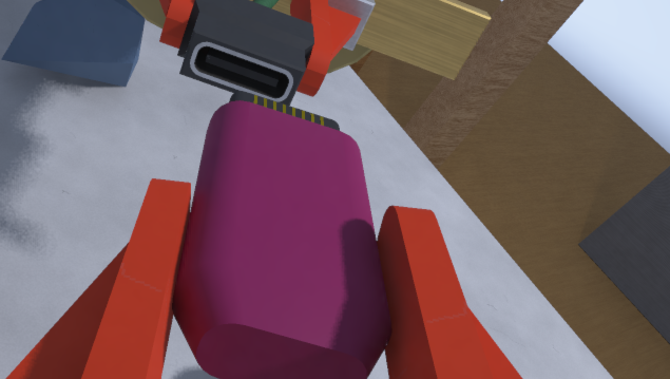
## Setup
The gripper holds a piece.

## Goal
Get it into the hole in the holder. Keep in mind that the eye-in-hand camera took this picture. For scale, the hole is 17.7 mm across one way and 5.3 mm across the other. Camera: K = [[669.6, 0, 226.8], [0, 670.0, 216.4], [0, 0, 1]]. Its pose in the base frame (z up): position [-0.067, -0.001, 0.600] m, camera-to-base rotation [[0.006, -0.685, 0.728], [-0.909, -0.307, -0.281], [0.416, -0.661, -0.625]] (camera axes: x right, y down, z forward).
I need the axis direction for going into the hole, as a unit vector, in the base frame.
[0.99, -0.12, -0.10]
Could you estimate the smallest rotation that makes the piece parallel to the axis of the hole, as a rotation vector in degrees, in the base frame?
[0, 0, 0]
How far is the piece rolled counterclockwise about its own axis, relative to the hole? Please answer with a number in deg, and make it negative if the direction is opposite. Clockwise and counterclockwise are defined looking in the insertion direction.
1.8
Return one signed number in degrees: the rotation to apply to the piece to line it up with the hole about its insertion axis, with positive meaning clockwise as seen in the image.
1.8
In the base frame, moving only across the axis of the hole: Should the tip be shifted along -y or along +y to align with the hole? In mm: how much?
5.7 mm +y
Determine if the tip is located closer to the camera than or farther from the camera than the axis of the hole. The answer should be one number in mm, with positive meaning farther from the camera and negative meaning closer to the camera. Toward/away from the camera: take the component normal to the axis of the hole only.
-2.9
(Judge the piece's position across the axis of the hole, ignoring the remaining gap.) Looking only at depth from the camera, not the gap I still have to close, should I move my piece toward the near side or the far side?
Toward the far side.
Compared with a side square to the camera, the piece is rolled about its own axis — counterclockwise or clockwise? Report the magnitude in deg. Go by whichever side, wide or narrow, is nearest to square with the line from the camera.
19.8° clockwise
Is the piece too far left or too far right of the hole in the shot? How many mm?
Right, 7.4 mm
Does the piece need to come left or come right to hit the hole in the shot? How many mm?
Left, 7.4 mm
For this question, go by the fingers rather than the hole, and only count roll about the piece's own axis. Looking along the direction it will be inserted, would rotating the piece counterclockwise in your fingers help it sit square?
Yes
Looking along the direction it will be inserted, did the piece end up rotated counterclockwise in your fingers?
No
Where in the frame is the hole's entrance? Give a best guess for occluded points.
[241, 72]
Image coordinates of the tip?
[283, 118]
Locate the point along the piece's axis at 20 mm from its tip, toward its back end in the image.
[282, 190]
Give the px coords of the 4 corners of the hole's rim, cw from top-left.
[200, 43], [292, 76], [281, 101], [191, 69]
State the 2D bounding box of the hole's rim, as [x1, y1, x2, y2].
[191, 43, 292, 101]
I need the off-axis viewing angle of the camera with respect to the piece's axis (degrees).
27.0
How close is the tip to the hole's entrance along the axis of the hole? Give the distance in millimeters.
23.1 mm
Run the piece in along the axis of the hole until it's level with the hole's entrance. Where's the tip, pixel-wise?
[283, 60]
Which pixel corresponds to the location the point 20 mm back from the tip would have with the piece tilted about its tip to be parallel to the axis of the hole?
[282, 190]
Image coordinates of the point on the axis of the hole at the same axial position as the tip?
[233, 132]
